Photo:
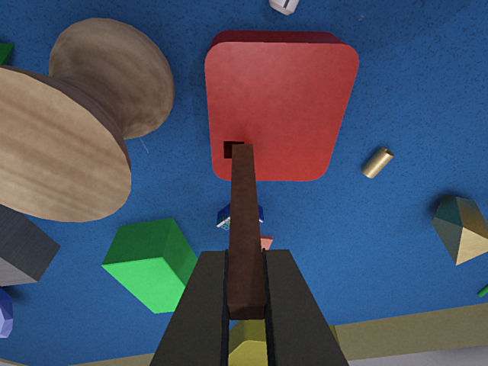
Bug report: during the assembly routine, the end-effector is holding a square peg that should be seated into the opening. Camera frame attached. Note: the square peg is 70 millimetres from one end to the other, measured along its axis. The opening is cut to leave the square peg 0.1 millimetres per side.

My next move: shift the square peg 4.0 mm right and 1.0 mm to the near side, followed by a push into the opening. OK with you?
Not yet. That move goes the wrong way. Roll the square peg 2° clockwise, as seen from its tail end. Move the square peg 4.0 mm left and 1.0 mm to the near side. Then slide it straight in.
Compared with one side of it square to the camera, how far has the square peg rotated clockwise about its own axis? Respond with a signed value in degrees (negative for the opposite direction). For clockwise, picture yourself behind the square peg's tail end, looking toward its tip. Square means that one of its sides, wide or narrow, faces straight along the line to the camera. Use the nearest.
0
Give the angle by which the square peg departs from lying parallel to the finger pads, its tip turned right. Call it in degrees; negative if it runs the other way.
0
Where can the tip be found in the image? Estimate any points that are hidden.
[242, 152]
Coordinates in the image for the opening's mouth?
[233, 150]
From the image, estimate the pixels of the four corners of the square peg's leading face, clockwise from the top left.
[233, 144], [251, 144], [251, 159], [234, 159]
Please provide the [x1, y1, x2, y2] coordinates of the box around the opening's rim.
[223, 141, 244, 158]
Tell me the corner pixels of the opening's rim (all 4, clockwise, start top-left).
[223, 141], [244, 141], [244, 158], [224, 158]
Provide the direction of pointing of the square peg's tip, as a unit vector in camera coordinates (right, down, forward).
[-0.02, -0.66, 0.75]
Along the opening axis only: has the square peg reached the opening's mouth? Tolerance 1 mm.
Yes
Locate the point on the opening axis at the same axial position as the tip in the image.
[233, 150]
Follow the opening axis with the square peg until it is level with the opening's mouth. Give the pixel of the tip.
[242, 151]
